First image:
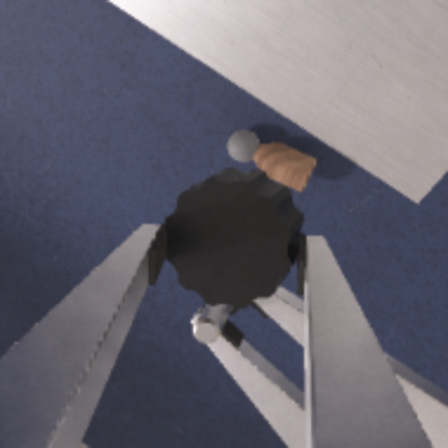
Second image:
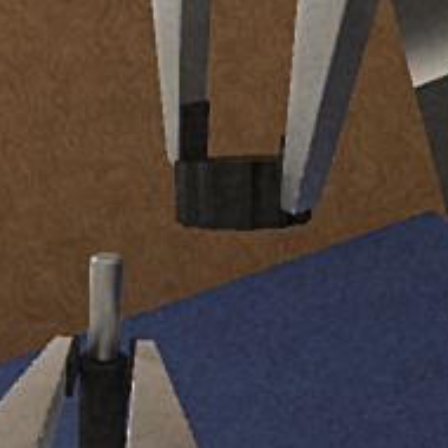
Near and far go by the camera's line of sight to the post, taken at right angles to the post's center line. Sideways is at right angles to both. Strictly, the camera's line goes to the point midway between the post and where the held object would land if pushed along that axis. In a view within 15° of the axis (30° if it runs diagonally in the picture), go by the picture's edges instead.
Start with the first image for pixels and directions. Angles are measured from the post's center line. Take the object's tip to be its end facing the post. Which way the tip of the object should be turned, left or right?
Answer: It should be turned to the left.
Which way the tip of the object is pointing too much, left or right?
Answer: It points too much to the right.
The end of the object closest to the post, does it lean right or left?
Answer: It leans right.
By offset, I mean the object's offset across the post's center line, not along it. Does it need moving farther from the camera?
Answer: Yes.
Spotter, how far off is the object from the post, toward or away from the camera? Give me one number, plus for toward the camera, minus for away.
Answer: +31.3 mm
